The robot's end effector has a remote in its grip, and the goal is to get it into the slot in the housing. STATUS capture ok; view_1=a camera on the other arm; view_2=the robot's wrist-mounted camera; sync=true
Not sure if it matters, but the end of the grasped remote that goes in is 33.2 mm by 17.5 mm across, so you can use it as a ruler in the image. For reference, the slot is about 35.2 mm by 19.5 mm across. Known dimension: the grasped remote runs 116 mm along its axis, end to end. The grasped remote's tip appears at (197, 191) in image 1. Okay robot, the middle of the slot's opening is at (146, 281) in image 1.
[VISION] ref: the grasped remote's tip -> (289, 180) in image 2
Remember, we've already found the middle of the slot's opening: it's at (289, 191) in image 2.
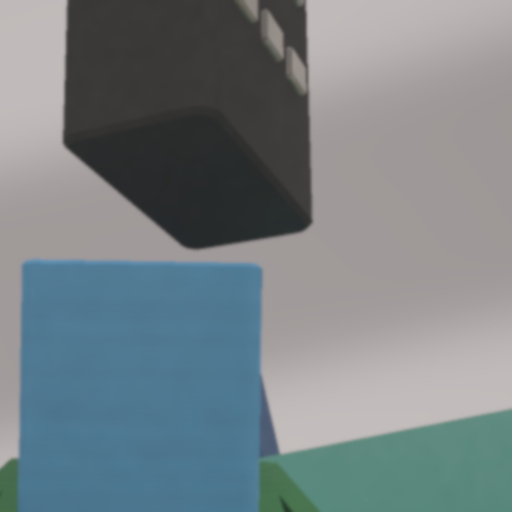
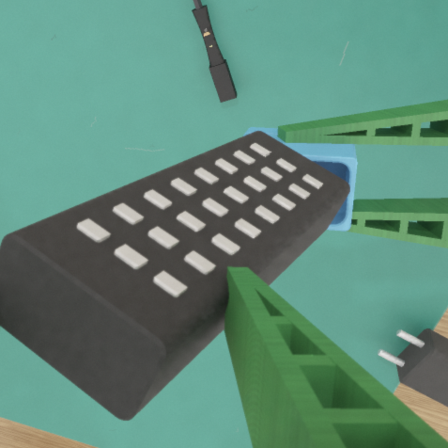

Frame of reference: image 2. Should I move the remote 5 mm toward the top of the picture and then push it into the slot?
Not yet. That move goes the wrong way. Swing the remote's rear end 14° to the right, pivoting on its tip. Turn it 25° anticlockwise, as seen from its rear end. Shift the remote 5 mm toward the bottom of the picture. Then push it straight in.

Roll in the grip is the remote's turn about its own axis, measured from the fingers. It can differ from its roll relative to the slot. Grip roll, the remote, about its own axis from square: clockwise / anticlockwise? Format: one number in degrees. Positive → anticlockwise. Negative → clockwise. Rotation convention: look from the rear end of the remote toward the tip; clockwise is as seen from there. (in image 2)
-24
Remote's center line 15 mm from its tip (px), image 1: (197, 69)
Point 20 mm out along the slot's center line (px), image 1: (149, 101)
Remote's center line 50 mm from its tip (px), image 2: (224, 223)
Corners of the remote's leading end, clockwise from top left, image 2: (257, 129), (351, 186), (323, 232), (233, 176)
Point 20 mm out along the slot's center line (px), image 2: (284, 207)
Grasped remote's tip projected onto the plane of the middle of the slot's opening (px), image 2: (291, 173)
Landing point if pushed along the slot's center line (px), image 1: (195, 282)
